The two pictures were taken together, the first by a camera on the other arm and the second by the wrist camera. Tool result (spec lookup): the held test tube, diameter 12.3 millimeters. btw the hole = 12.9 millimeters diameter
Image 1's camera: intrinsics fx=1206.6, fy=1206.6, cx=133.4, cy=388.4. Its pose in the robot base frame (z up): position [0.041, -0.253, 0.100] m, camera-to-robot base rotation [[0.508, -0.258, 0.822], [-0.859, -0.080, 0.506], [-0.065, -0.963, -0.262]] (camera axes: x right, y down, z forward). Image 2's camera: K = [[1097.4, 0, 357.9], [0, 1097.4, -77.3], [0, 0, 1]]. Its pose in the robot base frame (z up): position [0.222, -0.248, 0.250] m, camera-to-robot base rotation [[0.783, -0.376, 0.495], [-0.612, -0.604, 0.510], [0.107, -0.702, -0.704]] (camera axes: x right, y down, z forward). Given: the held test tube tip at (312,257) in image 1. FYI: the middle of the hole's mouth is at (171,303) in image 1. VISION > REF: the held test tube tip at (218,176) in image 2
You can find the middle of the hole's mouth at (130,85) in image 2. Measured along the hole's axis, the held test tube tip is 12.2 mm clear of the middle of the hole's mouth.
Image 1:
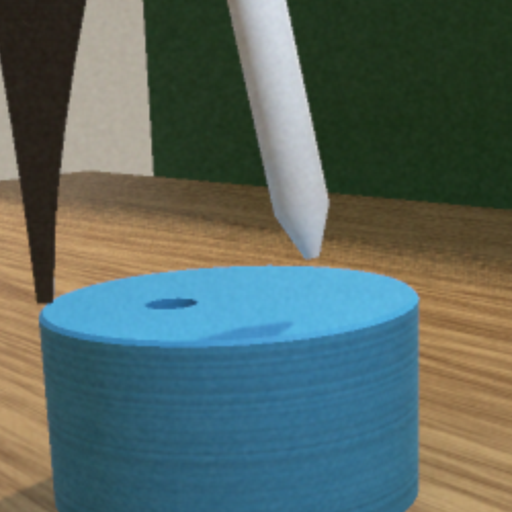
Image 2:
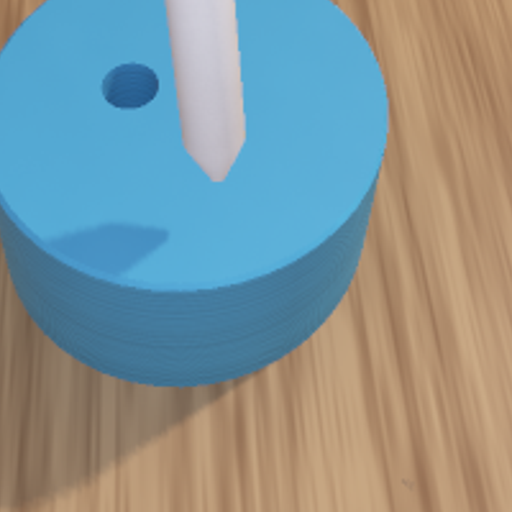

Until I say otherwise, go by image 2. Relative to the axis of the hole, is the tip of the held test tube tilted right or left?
right

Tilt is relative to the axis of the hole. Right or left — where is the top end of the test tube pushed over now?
It is pushed over to the left.
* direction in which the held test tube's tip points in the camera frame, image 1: [0.23, 0.97, 0.12]
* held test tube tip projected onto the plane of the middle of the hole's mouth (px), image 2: (217,208)
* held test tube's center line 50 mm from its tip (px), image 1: (263,33)
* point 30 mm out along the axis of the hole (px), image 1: (163,178)

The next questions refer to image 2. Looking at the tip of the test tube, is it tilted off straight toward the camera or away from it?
Toward
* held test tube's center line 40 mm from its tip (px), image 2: (202,22)
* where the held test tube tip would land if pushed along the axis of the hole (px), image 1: (313,311)

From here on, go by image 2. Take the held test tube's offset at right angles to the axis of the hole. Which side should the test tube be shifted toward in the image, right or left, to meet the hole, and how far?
Left, 18.0 mm

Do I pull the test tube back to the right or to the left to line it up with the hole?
left

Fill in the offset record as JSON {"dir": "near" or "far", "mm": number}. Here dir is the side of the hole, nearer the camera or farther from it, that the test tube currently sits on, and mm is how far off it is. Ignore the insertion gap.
{"dir": "near", "mm": 32.5}

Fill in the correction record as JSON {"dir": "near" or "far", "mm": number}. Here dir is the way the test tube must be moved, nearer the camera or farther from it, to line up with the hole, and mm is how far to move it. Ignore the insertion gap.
{"dir": "far", "mm": 32.5}

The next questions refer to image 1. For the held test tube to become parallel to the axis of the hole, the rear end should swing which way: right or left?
right

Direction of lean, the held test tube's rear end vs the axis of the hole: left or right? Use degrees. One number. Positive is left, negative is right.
+10
